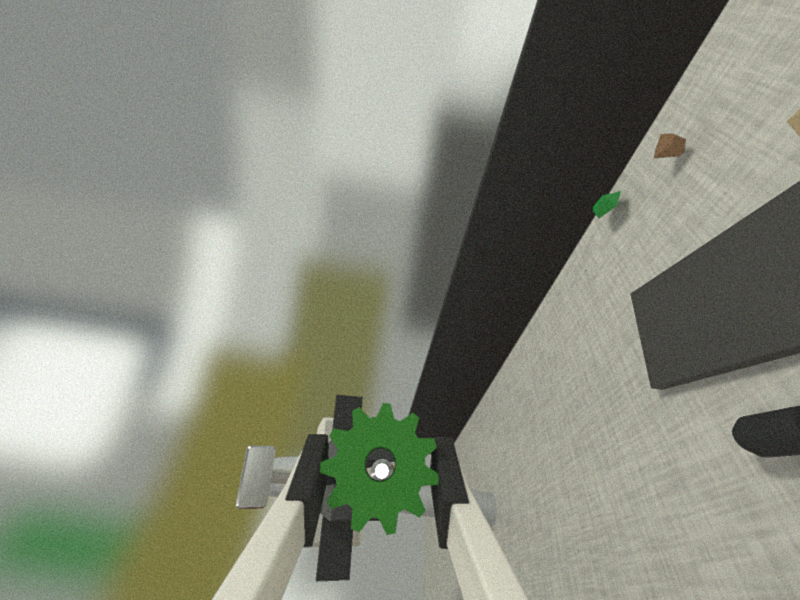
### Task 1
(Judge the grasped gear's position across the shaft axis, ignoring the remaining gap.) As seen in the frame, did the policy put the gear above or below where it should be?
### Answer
Above
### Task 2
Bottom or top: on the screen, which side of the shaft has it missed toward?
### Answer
top
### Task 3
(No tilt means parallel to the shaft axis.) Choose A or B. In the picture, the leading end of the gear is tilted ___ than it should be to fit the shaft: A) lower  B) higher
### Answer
B
